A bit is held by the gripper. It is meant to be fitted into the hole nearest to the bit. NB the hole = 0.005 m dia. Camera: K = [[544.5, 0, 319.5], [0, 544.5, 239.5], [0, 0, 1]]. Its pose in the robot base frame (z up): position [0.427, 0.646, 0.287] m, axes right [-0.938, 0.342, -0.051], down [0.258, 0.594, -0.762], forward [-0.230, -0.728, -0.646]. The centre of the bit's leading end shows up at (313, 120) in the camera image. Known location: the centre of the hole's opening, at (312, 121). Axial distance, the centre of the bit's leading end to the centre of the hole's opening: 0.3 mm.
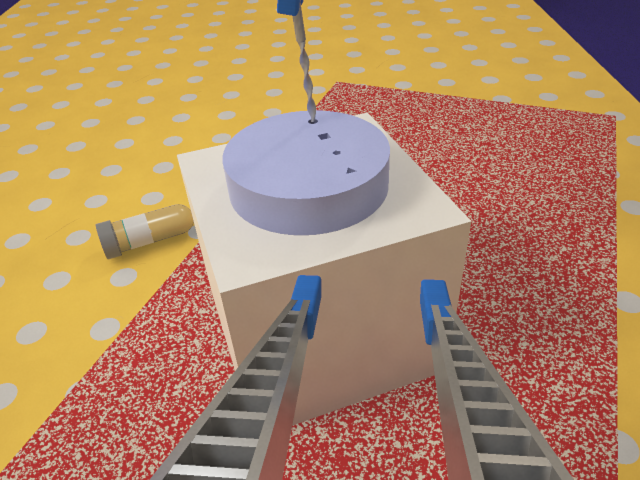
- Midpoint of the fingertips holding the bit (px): (290, 7)
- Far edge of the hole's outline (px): (312, 119)
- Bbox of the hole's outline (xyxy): [307, 119, 317, 123]
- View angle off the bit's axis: 68 deg
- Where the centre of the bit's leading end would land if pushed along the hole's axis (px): (313, 121)
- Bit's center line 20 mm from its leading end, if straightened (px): (310, 81)
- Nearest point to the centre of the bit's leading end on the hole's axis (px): (312, 120)
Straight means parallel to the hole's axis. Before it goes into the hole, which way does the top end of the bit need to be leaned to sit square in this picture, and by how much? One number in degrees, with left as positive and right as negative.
-5°
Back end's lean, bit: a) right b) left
b
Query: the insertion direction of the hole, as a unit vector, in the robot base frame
[0.00, 0.00, -1.00]
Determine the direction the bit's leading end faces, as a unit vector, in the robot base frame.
[-0.05, 0.12, -0.99]
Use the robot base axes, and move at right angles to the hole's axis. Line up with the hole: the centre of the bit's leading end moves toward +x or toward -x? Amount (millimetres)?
+x, 0.4 mm
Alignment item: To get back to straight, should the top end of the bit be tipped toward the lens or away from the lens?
The top end should be tipped 6° toward the lens.
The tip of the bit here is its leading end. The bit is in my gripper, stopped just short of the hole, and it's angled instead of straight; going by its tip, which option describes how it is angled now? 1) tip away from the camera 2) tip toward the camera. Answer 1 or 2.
2
